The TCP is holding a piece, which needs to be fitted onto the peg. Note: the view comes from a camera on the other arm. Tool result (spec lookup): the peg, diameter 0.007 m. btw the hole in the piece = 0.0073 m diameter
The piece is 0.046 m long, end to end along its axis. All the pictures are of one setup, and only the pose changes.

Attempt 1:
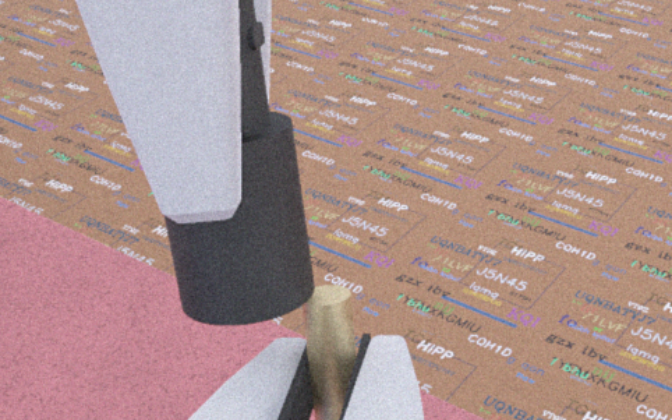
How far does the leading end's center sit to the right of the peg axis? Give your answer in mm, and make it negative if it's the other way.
-10.7

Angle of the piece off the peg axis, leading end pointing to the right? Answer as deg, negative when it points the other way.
2
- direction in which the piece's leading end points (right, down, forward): [0.07, 0.92, 0.37]

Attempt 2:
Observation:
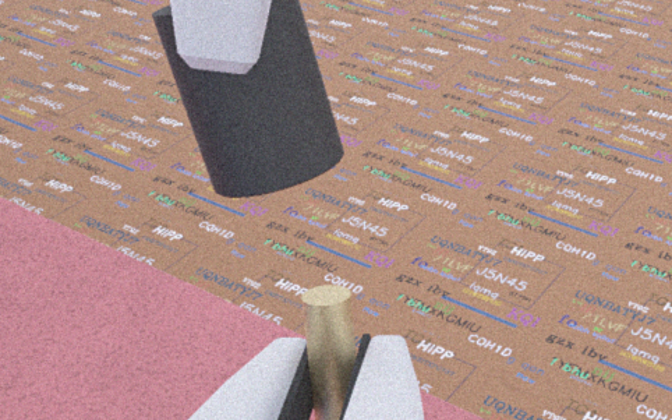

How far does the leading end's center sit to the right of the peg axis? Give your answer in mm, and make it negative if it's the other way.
-4.5

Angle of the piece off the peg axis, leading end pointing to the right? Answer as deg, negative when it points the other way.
11
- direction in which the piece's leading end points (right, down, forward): [0.23, 0.90, 0.38]

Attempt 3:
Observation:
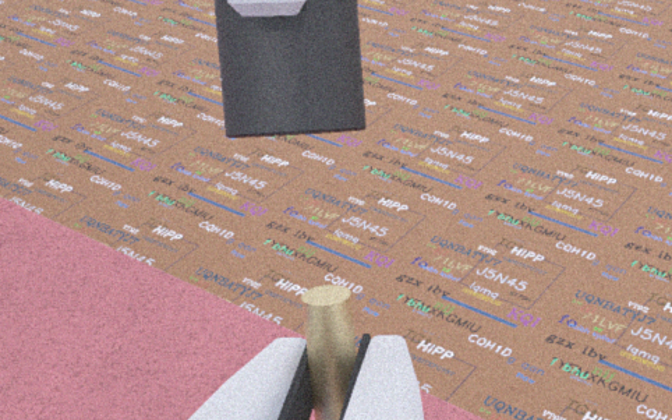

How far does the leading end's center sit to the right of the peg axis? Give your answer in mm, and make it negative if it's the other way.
-1.7

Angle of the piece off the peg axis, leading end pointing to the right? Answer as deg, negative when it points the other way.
-1
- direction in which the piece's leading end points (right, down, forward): [0.06, 0.99, 0.10]
